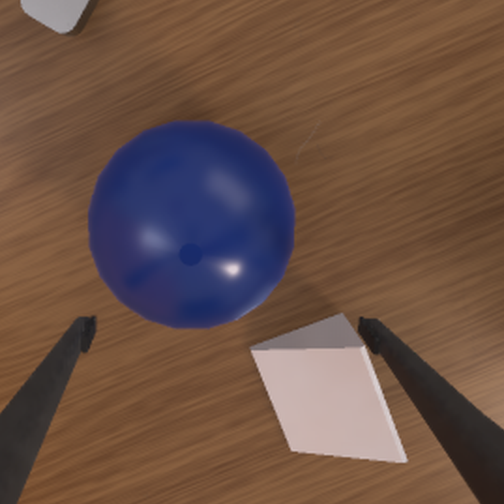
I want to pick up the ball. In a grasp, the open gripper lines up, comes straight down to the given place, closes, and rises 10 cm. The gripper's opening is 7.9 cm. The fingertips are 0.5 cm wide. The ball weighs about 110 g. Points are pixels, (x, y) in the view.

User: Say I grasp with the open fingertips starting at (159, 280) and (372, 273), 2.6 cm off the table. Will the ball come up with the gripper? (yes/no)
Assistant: no
